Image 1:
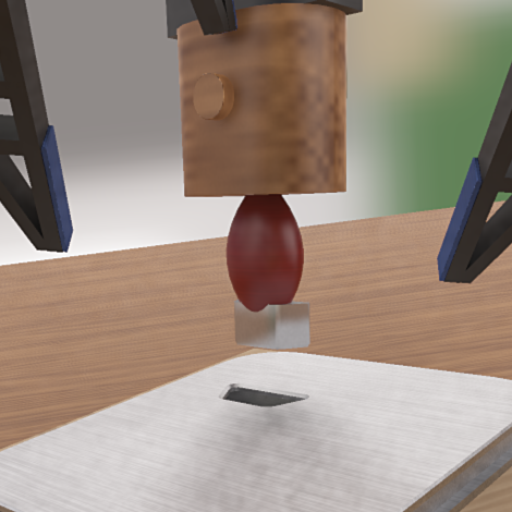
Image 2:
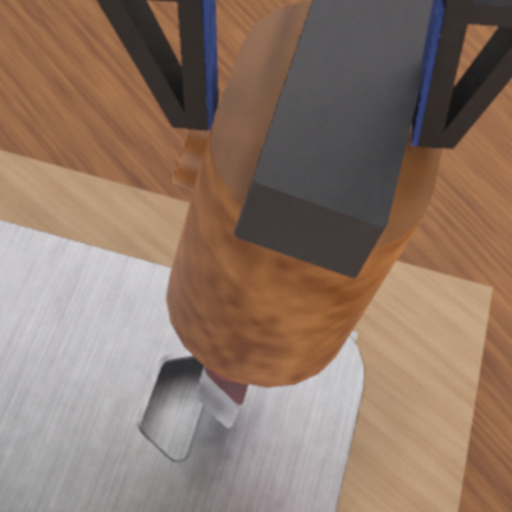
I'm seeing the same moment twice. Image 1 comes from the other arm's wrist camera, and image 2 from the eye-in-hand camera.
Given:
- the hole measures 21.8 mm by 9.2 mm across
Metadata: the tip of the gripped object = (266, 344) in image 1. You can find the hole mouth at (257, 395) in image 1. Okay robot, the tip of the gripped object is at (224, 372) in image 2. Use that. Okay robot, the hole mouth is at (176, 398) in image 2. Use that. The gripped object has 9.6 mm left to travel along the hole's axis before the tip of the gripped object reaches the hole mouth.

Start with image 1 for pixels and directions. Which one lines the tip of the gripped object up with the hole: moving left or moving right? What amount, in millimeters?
Left, 3.1 mm

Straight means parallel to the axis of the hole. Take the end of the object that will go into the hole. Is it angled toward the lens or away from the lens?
Toward the lens

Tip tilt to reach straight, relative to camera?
5° away from the camera.

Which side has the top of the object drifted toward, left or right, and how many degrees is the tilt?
Right, 4°

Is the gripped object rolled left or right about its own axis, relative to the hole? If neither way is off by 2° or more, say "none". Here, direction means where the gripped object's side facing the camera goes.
none

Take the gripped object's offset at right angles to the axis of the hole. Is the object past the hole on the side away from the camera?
Yes

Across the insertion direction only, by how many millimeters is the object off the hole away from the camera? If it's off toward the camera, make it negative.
+6.9 mm
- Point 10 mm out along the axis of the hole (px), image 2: (179, 371)
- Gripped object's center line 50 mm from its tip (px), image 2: (299, 201)
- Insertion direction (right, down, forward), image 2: [-0.14, 0.53, 0.84]
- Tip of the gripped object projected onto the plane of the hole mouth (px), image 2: (220, 398)
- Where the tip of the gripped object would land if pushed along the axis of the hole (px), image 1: (270, 384)

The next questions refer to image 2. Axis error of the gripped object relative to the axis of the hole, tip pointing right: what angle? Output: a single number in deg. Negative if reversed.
-6

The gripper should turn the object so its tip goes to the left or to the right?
So the tip goes to the right.
